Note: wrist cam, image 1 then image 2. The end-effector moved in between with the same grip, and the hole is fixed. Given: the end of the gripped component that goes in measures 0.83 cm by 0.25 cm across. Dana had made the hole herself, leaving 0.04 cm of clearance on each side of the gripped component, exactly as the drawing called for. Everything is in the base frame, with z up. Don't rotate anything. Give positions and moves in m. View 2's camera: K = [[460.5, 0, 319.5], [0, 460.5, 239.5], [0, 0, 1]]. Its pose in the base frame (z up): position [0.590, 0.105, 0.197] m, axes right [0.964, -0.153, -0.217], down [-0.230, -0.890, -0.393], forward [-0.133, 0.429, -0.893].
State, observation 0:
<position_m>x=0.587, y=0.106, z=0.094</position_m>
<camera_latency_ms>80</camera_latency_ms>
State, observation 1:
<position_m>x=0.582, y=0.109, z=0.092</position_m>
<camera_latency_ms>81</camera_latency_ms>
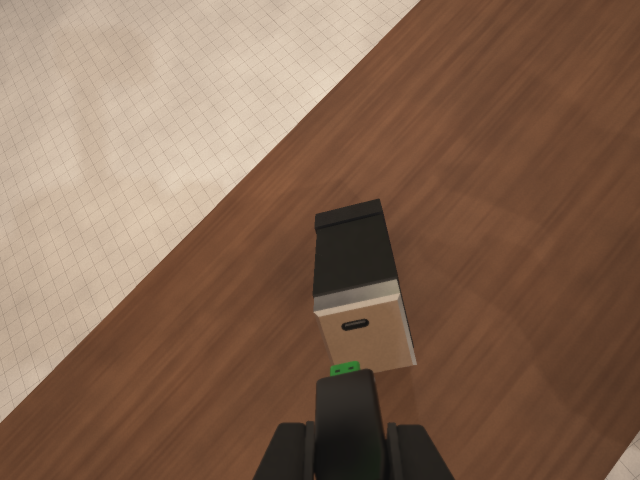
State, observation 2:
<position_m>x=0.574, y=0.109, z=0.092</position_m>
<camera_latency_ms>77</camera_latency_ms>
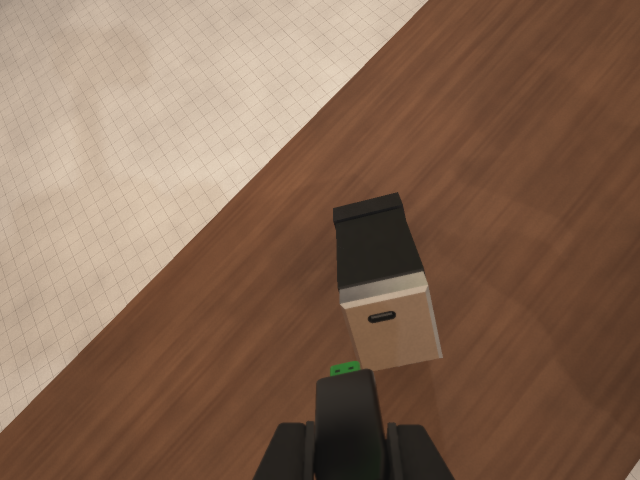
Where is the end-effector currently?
x=0.574, y=0.109, z=0.092
